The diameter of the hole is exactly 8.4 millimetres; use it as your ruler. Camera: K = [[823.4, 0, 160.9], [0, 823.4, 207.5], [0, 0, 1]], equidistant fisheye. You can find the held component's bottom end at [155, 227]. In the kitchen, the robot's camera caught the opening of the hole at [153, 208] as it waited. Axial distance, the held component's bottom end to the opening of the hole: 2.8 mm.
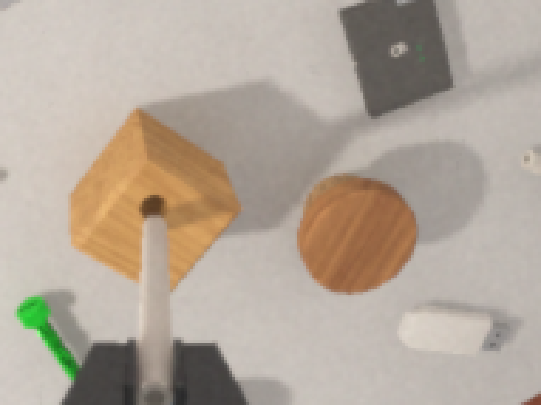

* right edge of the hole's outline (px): [168, 205]
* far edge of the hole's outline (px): [156, 221]
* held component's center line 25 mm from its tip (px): [155, 260]
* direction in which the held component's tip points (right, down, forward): [-0.01, -0.31, 0.95]
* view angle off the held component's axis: 20°
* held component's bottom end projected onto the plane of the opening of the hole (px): [154, 222]
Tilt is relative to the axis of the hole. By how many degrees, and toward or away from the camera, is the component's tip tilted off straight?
11 degrees, away from the camera.
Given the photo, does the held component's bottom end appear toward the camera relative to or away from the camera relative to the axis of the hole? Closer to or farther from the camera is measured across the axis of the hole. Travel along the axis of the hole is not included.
away
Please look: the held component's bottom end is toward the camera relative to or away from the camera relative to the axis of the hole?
away
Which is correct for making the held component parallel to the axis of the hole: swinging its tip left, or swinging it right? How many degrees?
4° left
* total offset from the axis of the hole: 0.0046 m
